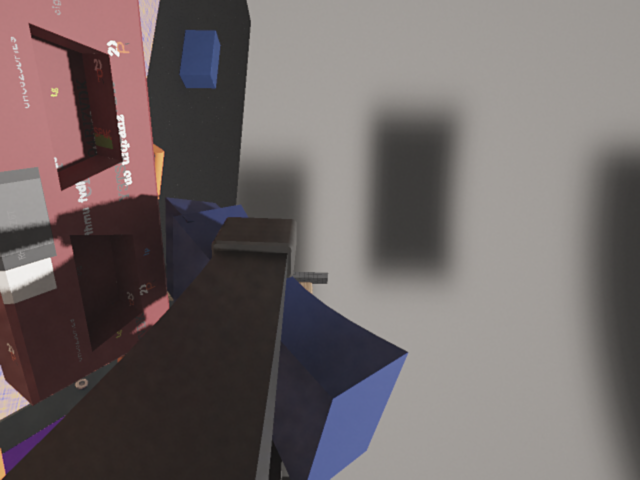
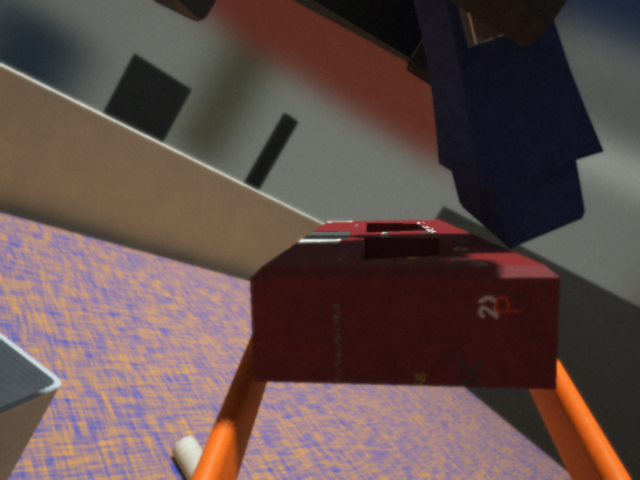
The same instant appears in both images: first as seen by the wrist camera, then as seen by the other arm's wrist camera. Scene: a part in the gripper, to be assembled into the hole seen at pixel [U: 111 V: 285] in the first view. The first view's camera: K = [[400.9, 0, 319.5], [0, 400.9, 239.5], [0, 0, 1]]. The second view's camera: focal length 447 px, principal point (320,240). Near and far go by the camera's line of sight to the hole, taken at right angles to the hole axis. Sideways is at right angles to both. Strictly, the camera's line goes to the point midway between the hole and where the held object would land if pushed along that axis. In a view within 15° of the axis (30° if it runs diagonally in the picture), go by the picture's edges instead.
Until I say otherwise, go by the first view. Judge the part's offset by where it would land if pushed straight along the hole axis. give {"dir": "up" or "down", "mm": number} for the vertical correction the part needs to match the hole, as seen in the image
{"dir": "down", "mm": 20}
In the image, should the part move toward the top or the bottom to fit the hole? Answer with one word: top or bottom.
bottom
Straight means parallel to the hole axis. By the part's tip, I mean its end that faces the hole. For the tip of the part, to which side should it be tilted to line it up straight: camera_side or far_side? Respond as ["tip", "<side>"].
["tip", "camera_side"]
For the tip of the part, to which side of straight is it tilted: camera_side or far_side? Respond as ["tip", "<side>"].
["tip", "far_side"]
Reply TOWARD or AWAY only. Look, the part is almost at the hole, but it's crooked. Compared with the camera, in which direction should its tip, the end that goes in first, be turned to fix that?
TOWARD
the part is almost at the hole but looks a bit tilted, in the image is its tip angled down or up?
its tip is angled up.
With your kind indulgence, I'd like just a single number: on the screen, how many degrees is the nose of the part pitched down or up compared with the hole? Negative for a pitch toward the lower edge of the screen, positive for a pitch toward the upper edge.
+19°
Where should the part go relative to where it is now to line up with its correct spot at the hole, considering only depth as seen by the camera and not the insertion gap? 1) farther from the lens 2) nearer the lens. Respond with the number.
2
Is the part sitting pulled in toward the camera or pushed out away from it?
Pushed out away from the camera, 12 mm.
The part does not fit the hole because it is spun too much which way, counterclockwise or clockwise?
counterclockwise
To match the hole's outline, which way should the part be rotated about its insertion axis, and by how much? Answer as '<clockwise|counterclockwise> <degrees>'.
clockwise 2
